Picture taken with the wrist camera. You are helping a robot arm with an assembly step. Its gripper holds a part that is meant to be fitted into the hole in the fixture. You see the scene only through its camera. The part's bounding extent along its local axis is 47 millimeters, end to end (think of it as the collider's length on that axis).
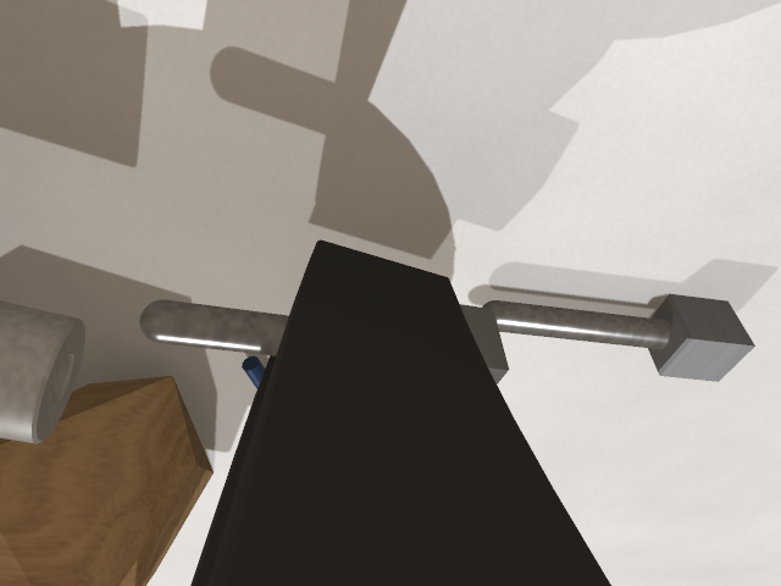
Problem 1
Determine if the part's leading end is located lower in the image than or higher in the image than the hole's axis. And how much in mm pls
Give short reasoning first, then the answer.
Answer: Tip at (140, 318), hole at (63, 380)
Gap along the axis ≈ 7.5 mm
Pushed straight in, it lands at (74, 303)
Its miss has a component of 77.9 px up in the image
Scale that way ≈ 8.31 px/mm
Offset = 77.9 / 8.31 = 9.4 mm
So: Higher, 9.4 mm
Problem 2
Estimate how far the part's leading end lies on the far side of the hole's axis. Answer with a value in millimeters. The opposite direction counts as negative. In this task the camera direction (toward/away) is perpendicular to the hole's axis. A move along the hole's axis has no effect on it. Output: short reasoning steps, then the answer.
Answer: Tip at (140, 318), hole at (63, 380)
Gap along the axis ≈ 7.5 mm
Pushed straight in, it lands at (74, 303)
Its miss has a component of 13.4 px towards the camera
Scale that way ≈ 1.91 px/mm
Offset = 13.4 / 1.91 = 7.0 mm
So: -7.0
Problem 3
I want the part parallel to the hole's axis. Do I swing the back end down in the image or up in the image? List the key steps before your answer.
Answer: Tip at (140, 318)
30 mm back along its center line: (373, 346)
If it were straight, that would be at (368, 371)
The difference has a component of 25.1 px up in the image
At about 7.26 px/mm, that's 25.1 / 7.26 = 3.5 mm
Its back end leans asin(3.5 / 30) = 7° that way, so its tip points down in the image
So: Down
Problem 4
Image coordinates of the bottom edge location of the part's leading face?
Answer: (138, 328)
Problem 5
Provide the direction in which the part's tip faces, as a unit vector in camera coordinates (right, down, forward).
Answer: [-0.95, -0.14, -0.27]
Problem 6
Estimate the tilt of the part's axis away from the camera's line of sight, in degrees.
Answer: 82°
